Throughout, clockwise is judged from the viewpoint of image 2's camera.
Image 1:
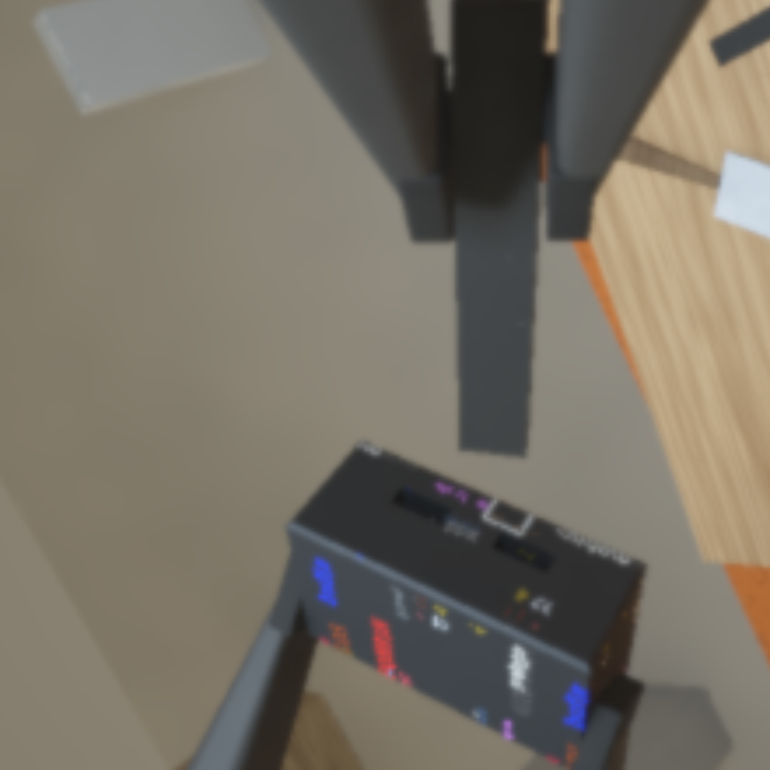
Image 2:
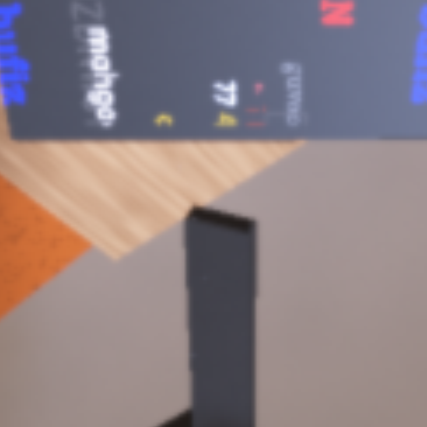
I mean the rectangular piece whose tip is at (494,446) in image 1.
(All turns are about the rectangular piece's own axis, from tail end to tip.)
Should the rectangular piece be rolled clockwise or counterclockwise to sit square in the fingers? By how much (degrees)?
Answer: 8° clockwise

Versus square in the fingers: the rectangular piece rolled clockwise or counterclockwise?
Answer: counterclockwise
